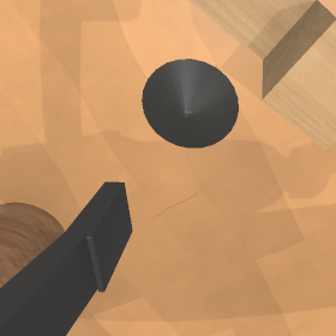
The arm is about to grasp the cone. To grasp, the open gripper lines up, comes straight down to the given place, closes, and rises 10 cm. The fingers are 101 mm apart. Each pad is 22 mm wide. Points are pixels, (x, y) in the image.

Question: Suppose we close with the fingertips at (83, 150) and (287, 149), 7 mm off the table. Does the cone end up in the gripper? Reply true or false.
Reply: false
